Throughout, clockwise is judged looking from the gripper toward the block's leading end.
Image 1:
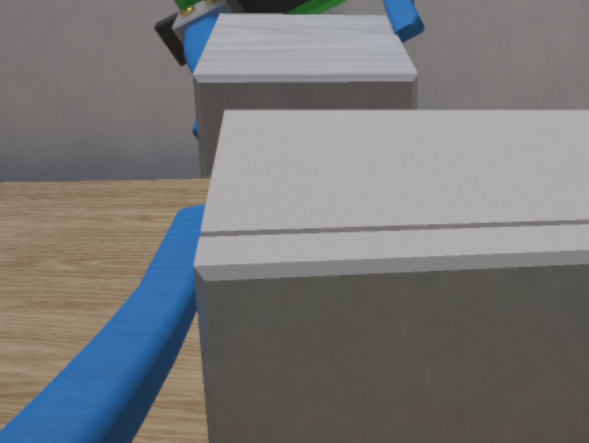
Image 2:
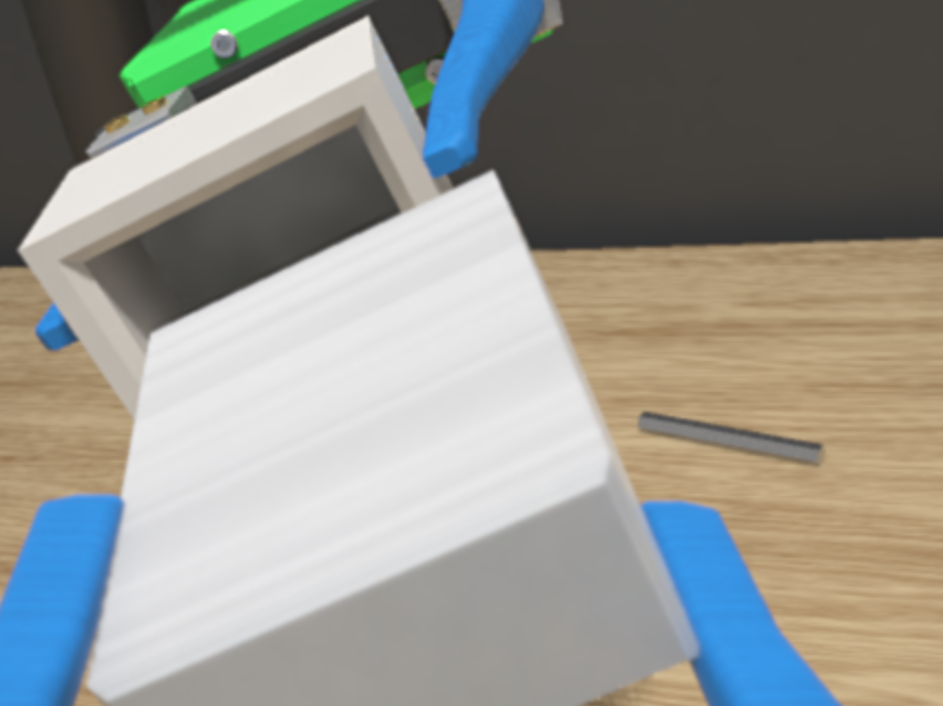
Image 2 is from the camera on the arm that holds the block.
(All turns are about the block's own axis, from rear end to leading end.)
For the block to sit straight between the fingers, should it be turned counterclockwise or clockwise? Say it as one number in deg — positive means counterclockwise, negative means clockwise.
-28
